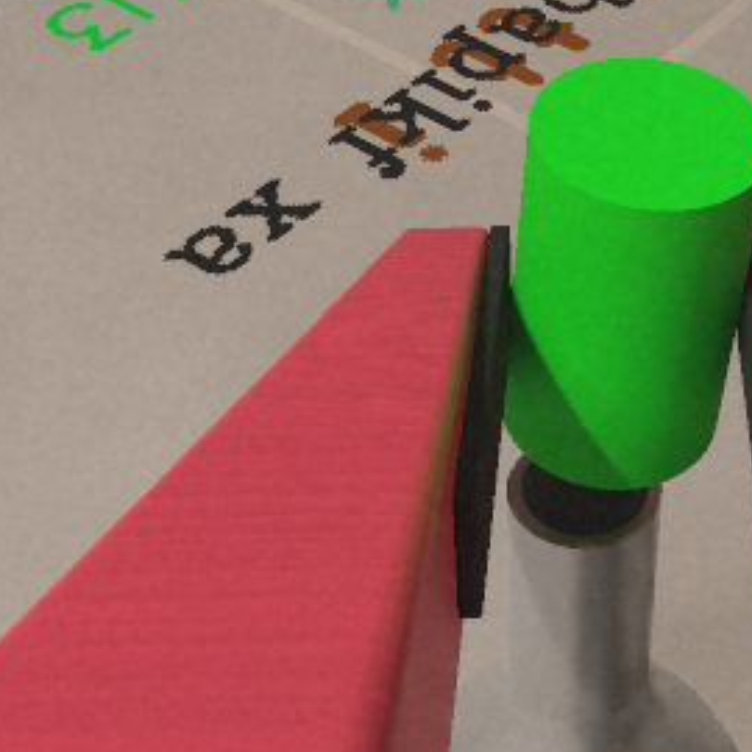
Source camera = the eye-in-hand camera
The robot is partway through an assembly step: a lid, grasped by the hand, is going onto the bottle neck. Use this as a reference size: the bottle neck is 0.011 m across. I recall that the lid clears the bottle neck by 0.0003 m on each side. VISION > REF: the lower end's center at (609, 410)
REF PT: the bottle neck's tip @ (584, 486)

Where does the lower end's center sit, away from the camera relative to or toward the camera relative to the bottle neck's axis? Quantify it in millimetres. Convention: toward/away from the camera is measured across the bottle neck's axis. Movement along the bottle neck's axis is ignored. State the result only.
toward, 1.7 mm
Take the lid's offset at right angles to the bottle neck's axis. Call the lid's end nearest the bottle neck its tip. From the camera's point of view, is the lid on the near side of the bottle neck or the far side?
The near side.
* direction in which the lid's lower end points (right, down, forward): [-0.14, 0.77, 0.62]
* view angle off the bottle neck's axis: 42 degrees
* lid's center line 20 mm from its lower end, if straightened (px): (619, 179)
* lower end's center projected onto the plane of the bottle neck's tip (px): (604, 505)
